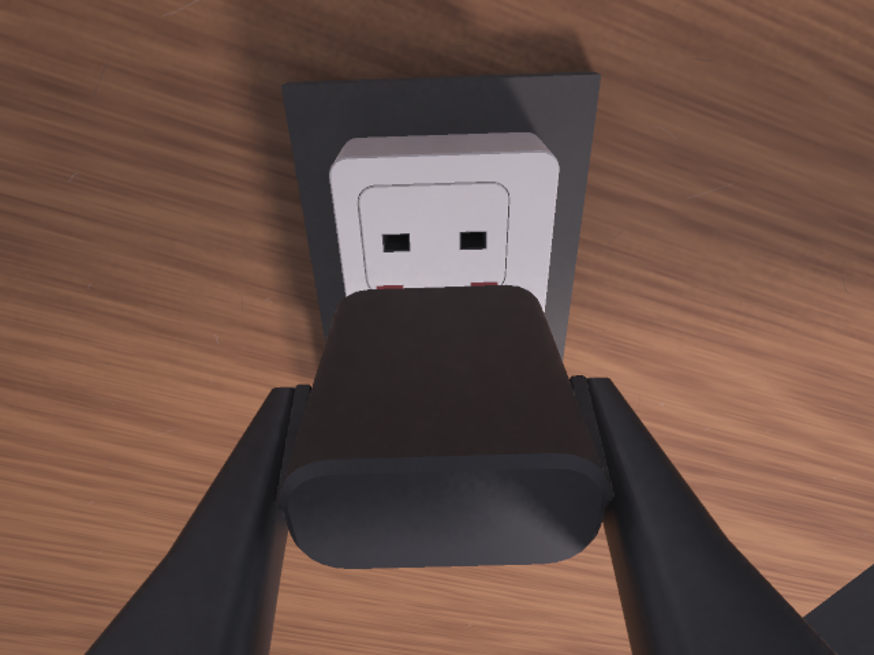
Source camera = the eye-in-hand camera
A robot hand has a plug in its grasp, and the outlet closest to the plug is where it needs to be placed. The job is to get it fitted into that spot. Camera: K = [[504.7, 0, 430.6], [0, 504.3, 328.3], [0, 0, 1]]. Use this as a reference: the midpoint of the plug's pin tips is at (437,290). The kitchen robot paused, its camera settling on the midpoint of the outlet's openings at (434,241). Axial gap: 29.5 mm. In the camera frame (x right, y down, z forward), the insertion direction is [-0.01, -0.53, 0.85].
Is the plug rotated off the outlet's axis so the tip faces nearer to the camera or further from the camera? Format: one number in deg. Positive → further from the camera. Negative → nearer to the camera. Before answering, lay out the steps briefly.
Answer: If it were straight, the plug would be seen about 28° from end-on
It's seen about 28° from end-on
Its tail end leans 28 - 28 = 0°
Answer: 0
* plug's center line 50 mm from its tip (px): (442,443)
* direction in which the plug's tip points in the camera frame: [-0.01, -0.53, 0.85]
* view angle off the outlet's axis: 23°
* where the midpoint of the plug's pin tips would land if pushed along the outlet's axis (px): (435,241)
